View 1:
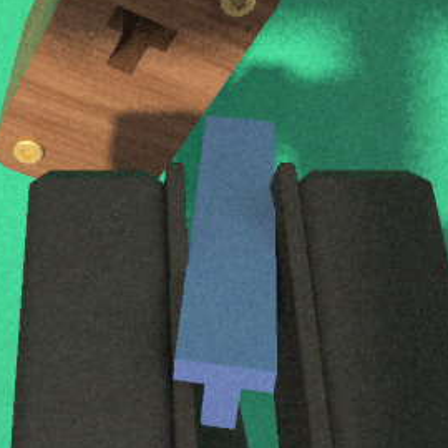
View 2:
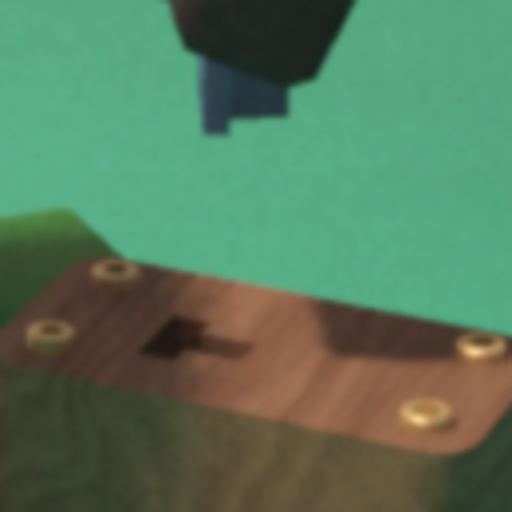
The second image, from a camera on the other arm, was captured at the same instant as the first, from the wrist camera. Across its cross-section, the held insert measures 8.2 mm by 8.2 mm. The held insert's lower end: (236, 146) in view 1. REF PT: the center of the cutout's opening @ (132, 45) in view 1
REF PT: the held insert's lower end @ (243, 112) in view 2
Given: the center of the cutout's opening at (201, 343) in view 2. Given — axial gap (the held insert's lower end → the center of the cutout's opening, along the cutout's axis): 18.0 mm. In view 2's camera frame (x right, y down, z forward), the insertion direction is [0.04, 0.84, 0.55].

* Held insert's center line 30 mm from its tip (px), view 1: (225, 332)
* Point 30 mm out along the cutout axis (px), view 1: (128, 187)
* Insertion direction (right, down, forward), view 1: [0.03, -0.63, 0.78]
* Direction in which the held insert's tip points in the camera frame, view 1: [0.16, -0.57, 0.81]
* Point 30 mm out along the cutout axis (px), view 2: (226, 43)
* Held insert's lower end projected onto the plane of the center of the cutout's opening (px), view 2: (228, 285)
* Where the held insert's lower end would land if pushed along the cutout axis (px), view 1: (225, 67)
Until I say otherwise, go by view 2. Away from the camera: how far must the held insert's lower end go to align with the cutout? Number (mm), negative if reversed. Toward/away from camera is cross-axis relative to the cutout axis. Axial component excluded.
-13.5
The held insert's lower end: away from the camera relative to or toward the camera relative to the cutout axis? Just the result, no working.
Away
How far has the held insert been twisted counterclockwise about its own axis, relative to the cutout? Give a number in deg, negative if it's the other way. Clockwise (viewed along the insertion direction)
26
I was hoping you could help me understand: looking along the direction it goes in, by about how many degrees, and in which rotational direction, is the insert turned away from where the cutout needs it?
26° counterclockwise
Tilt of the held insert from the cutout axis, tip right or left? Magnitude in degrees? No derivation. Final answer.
Right, 3 degrees
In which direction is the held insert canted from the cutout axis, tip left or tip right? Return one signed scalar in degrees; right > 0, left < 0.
3
